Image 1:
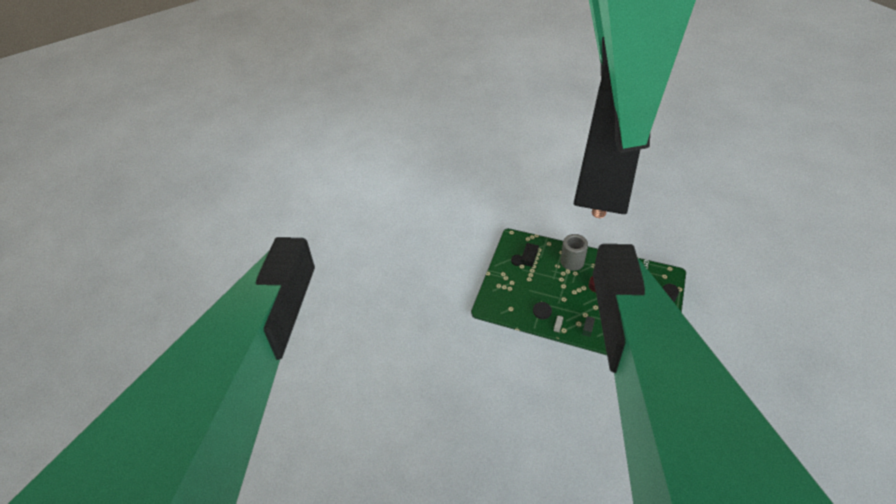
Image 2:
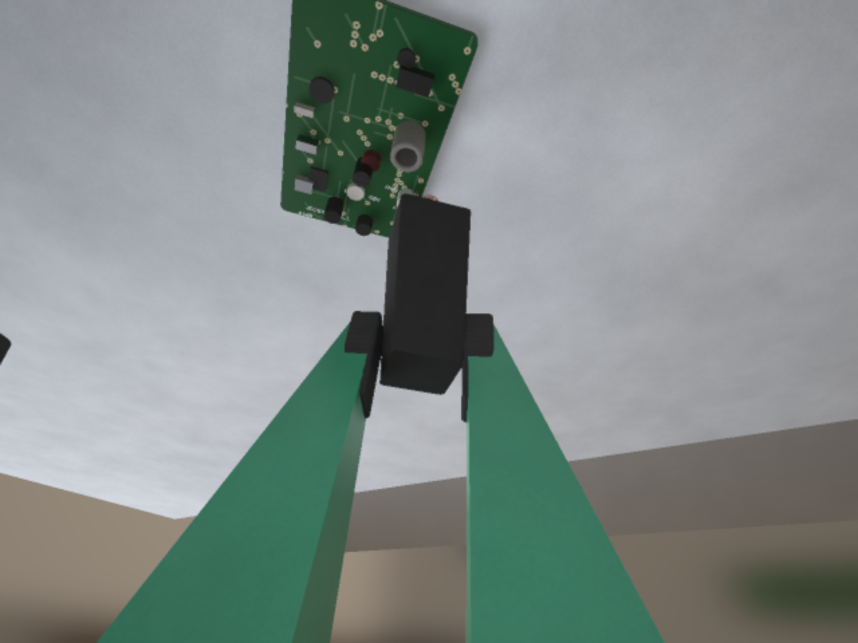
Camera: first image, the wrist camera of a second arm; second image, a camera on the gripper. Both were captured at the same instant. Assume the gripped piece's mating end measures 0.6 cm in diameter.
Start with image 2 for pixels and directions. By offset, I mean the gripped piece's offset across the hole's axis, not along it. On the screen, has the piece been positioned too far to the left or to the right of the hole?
It has been positioned too far to the right.
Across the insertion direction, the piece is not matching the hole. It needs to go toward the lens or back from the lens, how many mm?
Toward the lens, 8 mm.
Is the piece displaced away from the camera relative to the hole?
Yes
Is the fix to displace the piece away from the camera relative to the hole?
No
